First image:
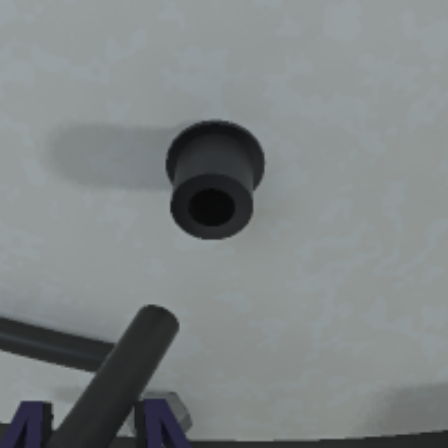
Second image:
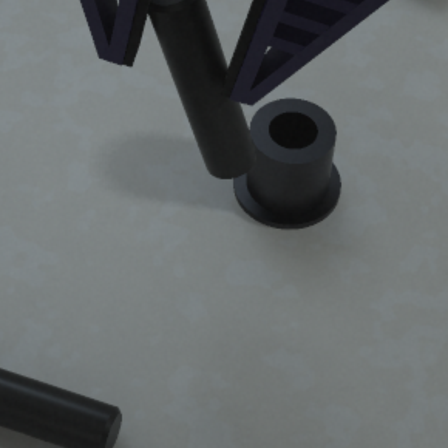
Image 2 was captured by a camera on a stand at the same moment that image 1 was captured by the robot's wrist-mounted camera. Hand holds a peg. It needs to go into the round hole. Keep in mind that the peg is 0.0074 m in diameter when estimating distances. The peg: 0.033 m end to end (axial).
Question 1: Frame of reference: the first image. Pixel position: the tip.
(159, 319)
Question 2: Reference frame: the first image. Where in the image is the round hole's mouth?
(211, 207)
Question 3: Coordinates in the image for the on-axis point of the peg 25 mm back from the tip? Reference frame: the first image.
(90, 427)
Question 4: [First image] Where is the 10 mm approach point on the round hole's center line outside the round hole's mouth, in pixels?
(208, 245)
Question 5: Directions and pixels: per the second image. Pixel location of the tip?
(232, 162)
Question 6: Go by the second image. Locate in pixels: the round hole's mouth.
(293, 130)
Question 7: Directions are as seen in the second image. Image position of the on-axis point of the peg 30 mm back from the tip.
(176, 5)
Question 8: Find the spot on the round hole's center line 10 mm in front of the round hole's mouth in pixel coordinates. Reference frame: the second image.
(298, 86)
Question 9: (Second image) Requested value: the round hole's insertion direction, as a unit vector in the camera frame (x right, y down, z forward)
[-0.07, 0.66, 0.75]
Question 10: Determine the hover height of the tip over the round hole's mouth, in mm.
10 mm
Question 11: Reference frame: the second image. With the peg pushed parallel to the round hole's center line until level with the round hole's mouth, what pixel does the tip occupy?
(229, 205)
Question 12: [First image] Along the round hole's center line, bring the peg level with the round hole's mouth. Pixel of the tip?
(166, 280)
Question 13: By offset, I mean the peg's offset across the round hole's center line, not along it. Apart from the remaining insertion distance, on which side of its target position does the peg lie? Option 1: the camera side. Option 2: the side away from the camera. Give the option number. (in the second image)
1
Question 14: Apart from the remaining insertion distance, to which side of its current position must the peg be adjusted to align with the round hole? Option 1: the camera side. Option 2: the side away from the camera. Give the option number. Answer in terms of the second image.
2
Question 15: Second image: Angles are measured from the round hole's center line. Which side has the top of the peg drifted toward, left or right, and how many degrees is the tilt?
Left, 16°
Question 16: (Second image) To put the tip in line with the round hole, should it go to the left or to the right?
Right
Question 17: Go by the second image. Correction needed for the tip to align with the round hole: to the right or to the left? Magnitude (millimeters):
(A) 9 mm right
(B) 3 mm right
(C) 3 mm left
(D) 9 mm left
A
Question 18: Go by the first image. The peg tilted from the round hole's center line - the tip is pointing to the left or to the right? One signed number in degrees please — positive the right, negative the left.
+16
